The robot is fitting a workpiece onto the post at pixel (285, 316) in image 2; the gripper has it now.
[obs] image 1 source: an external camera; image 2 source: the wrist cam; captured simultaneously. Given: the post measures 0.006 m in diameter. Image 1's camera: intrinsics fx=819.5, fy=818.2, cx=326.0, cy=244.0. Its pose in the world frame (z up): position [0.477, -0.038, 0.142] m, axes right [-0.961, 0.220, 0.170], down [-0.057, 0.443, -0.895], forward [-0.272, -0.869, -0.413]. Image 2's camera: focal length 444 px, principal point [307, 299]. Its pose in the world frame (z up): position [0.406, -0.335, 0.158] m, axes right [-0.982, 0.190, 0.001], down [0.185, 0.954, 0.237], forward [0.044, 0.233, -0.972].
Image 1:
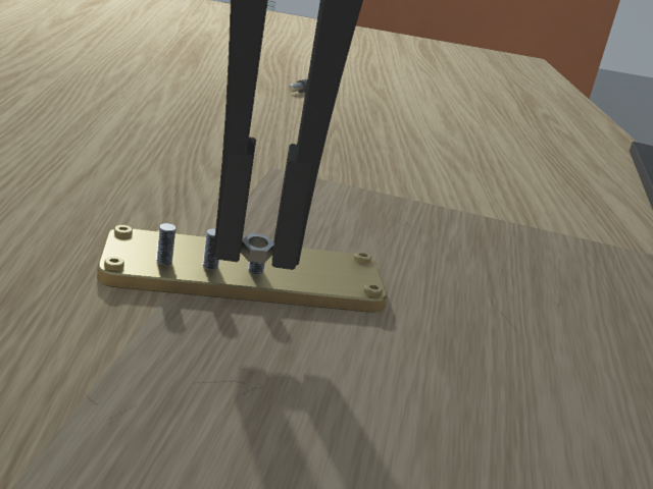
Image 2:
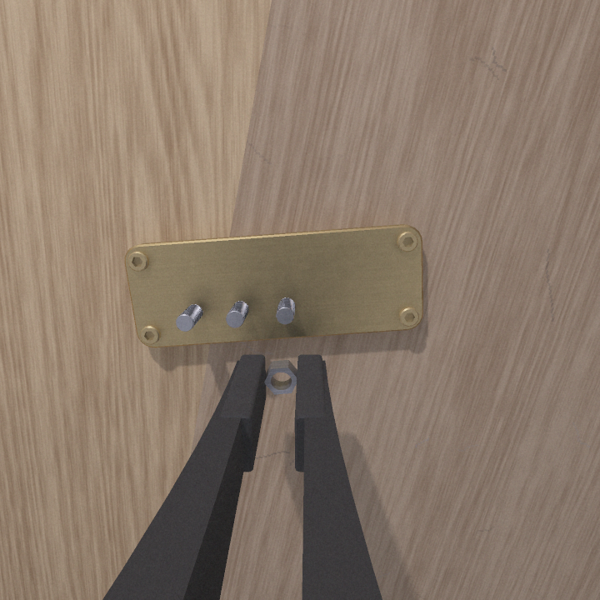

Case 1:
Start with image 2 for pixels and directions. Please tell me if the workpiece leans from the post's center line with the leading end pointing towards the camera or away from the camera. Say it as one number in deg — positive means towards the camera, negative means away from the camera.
9
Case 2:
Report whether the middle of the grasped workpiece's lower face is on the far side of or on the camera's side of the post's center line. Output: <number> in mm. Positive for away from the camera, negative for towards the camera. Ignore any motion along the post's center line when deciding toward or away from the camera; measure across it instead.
18.6
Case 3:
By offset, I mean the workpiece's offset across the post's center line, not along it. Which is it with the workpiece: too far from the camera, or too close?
Too far from the camera, 18.6 mm.
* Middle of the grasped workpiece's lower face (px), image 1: [256, 254]
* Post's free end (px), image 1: [260, 237]
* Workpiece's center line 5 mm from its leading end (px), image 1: [258, 242]
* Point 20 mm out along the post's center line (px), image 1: [268, 185]
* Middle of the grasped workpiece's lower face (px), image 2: [282, 372]
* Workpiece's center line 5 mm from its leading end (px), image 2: [281, 381]
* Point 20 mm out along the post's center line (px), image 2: [281, 335]
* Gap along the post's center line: 2.1 mm
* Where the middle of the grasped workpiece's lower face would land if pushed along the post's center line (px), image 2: [282, 370]
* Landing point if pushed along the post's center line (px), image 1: [255, 260]
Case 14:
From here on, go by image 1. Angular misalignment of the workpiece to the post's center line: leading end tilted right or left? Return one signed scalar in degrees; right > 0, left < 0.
-1
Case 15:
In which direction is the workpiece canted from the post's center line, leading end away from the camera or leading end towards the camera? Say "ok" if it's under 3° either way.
Away
